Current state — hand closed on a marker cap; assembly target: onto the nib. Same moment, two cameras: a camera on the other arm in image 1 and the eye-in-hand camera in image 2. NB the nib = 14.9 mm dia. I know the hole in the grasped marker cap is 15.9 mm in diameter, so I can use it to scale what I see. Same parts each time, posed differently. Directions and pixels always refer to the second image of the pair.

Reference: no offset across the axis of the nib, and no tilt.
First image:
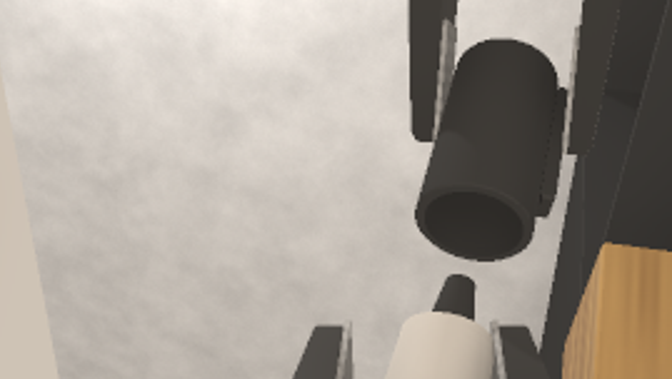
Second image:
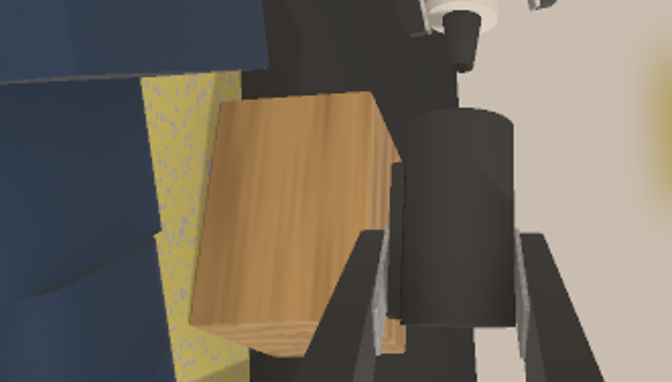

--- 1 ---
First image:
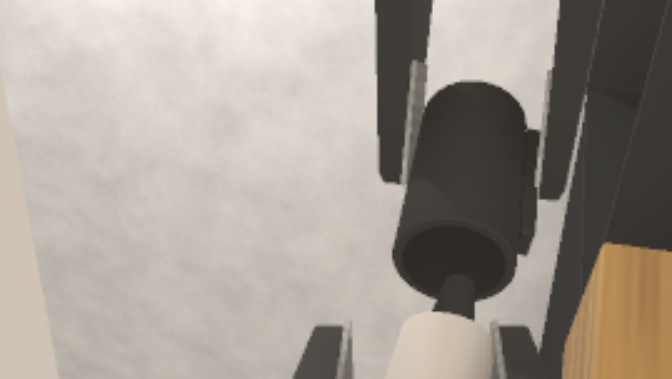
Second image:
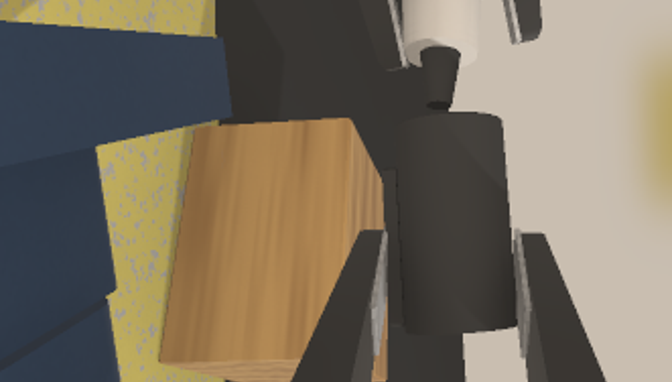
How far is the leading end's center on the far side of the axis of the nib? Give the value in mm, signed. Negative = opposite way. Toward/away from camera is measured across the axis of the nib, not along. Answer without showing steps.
0.0
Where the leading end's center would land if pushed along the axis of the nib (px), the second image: (448, 105)
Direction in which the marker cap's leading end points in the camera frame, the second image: [-0.07, -0.99, 0.16]
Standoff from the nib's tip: 3.5 mm

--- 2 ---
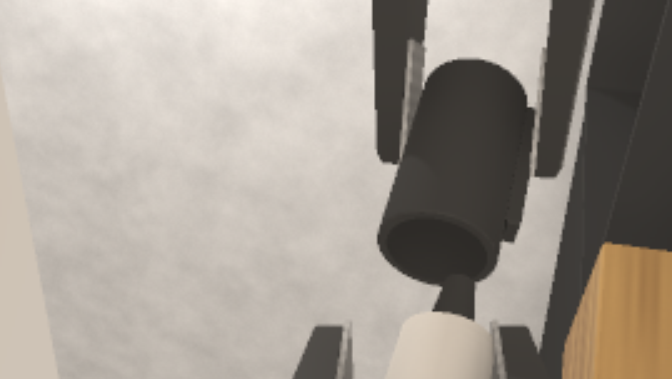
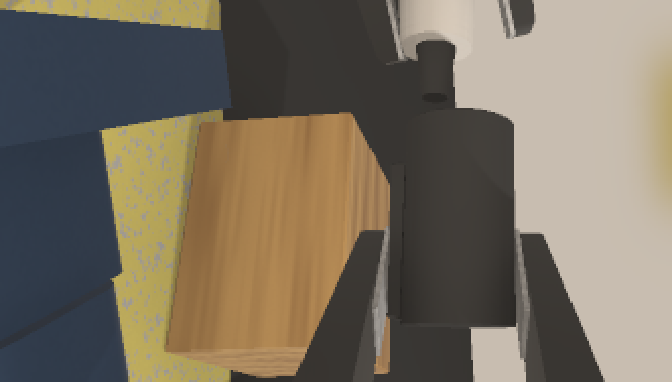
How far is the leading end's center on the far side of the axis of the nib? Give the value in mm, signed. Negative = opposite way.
-0.1
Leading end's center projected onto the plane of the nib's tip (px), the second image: (460, 98)
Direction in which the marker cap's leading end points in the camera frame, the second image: [0.02, -0.96, 0.27]
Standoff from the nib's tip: 5.3 mm
